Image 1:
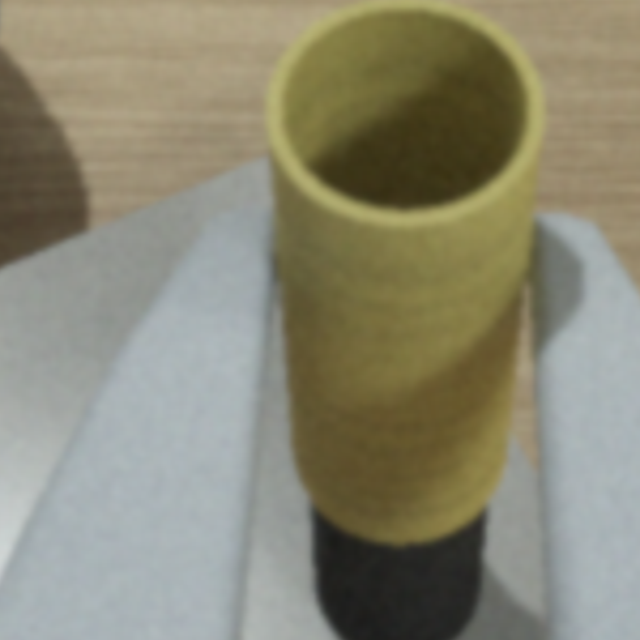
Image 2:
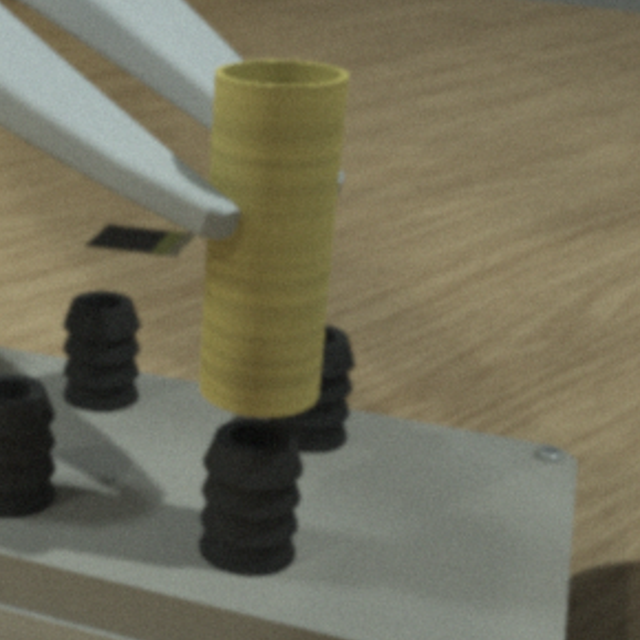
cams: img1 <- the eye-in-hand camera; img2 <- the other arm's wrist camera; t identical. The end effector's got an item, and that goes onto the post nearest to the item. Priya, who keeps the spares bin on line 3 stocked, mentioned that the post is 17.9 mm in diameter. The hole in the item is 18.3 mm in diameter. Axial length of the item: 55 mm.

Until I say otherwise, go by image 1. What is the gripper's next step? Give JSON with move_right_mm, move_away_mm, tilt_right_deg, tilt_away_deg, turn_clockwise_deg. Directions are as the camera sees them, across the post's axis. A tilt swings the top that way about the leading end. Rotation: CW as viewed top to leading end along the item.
{"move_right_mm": 0.0, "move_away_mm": 0.0, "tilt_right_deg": 0, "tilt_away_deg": 0, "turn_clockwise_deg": 0}
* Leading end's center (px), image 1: (400, 441)
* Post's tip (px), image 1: (399, 483)
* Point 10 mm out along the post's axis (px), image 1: (400, 436)
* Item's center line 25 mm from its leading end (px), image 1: (402, 308)
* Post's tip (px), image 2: (254, 436)
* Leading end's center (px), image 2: (258, 390)
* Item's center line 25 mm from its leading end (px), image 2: (268, 254)
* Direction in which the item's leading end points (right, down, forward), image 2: [0.00, 0.91, 0.41]
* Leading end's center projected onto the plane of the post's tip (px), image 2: (254, 436)
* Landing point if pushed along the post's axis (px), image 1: (399, 483)
